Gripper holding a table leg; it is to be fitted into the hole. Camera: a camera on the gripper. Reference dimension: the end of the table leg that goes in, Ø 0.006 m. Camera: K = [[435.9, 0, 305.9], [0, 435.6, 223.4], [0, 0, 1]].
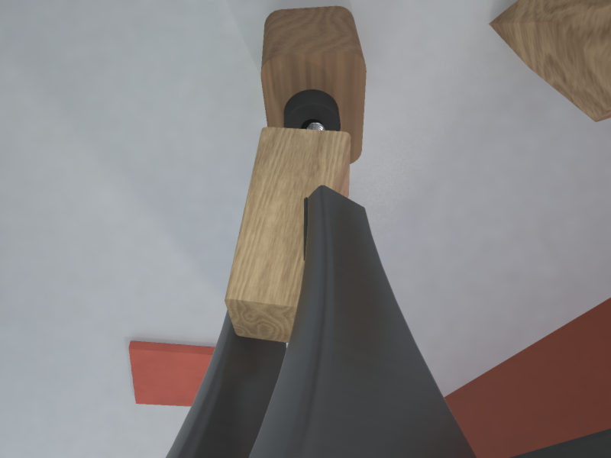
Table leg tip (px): [316, 129]
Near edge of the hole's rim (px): [311, 119]

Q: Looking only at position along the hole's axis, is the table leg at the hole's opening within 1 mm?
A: Yes
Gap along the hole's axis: 0.7 mm
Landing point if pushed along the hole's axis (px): [316, 128]
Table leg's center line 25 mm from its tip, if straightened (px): [320, 181]

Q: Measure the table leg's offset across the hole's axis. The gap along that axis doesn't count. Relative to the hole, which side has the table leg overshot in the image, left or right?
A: Right

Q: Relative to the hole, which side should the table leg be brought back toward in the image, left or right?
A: Left

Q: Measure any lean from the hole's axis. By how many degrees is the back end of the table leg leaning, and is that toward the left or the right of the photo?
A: 11.7°, toward the left.

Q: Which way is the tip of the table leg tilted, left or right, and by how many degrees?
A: Right, 11.7 degrees
